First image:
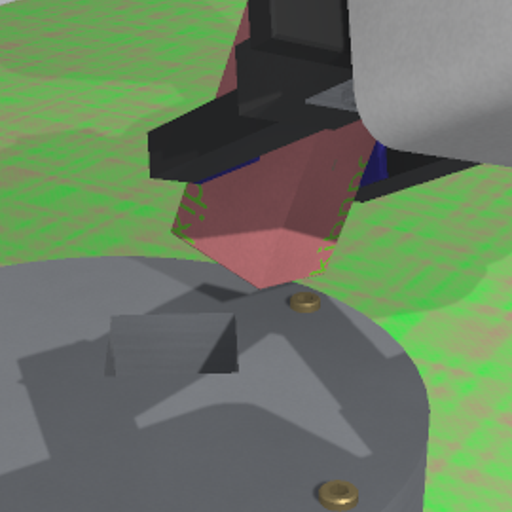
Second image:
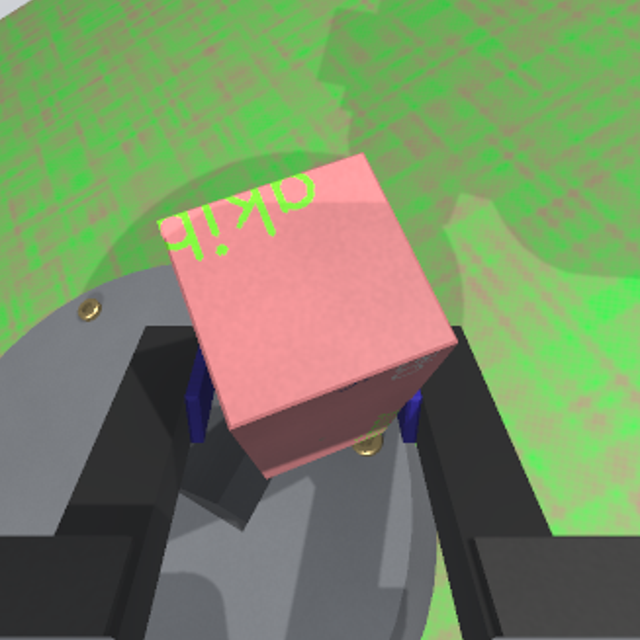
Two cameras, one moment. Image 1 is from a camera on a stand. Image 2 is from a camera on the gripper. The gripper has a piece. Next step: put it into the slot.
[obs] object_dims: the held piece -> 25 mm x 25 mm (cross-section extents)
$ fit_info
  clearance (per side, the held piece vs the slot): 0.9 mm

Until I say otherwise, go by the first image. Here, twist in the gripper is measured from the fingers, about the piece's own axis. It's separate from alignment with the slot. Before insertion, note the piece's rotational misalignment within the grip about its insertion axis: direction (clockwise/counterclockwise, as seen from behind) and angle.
Counterclockwise, 21°
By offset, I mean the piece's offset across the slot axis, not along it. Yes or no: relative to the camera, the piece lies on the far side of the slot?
Yes
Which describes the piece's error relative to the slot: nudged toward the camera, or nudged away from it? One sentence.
It's nudged away from the camera.
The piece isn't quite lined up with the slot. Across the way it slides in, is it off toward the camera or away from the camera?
away
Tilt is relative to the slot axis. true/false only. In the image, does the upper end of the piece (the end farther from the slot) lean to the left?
false
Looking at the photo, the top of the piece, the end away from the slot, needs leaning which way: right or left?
left
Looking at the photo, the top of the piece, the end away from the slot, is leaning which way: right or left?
right
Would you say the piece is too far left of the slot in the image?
No
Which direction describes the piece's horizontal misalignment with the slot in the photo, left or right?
Right
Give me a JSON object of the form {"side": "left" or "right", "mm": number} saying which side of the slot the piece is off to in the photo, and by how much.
{"side": "right", "mm": 16.6}
